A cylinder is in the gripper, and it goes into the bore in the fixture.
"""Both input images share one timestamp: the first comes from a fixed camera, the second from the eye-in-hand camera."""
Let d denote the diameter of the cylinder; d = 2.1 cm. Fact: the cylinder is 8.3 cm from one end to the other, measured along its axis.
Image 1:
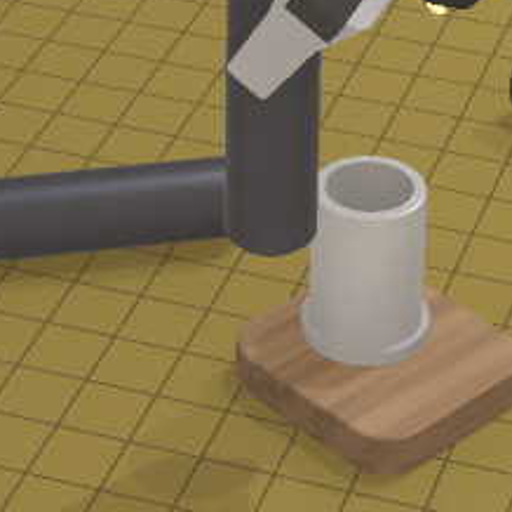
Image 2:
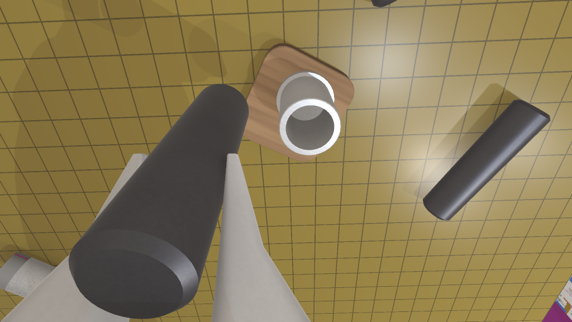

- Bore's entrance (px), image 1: [369, 186]
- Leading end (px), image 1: [270, 235]
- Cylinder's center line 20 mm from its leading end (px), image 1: [271, 159]
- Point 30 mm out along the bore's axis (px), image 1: [373, 76]
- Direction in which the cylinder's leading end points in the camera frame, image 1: [-0.03, 0.92, 0.39]
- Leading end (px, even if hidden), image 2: [223, 108]
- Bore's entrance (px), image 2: [310, 128]
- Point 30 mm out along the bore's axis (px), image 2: [315, 162]
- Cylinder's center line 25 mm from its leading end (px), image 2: [209, 134]
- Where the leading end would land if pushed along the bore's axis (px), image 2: [225, 103]
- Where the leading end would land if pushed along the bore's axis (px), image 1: [270, 258]
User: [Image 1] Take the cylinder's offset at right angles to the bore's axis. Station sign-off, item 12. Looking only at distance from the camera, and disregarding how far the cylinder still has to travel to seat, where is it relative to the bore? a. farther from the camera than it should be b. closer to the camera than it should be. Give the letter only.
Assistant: b
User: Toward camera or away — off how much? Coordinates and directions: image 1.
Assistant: 30.0 mm toward the camera.
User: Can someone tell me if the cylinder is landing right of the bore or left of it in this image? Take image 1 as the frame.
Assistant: It's landing left of it.
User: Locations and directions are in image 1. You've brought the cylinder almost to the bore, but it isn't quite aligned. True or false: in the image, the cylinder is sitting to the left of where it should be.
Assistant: True
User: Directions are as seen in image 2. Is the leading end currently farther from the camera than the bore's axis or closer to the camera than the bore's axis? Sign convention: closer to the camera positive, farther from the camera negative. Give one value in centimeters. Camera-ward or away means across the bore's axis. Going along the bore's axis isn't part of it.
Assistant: 0.59
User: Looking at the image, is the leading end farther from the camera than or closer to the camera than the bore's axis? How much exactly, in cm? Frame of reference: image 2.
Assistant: 0.59 cm closer
